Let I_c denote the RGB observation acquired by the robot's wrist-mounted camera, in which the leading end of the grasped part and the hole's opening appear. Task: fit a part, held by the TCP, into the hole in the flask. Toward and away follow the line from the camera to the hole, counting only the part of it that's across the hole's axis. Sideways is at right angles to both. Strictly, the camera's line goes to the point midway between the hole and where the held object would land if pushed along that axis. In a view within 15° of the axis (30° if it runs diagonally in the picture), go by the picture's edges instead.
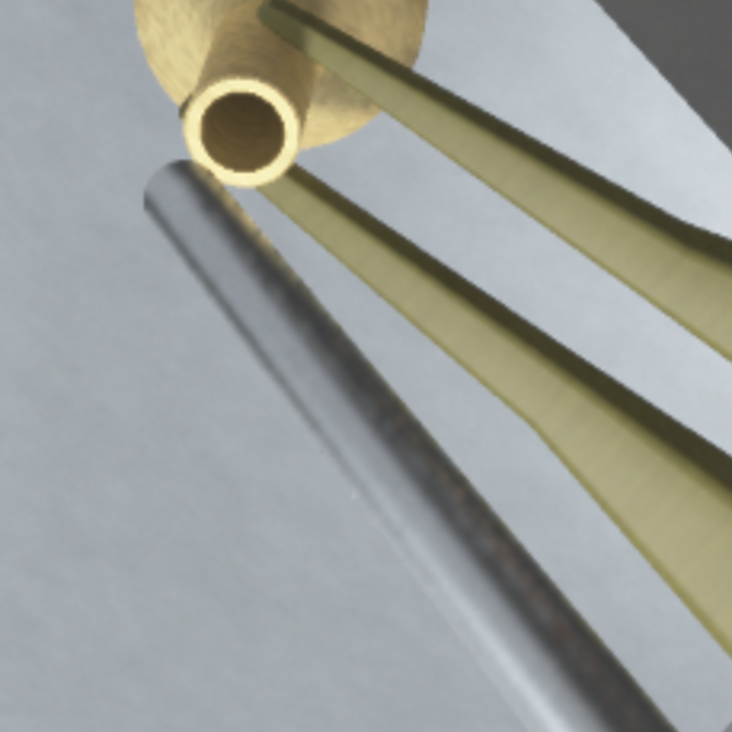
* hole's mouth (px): (242, 132)
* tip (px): (182, 198)
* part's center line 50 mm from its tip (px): (318, 371)
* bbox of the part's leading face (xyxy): [143, 160, 221, 236]
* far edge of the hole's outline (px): (229, 170)
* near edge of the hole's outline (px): (255, 93)
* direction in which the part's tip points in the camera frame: [-0.39, -0.42, 0.82]
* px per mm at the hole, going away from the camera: 8.3
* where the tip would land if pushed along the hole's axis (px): (204, 132)
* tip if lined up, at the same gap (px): (222, 197)
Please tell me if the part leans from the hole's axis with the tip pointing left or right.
left
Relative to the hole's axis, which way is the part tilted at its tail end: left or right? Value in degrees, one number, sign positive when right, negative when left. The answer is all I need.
20
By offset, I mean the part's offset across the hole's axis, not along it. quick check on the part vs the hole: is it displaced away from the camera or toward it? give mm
away from the camera, 1.5 mm
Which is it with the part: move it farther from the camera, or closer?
Move it closer to the camera, 1.5 mm.
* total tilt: 21°
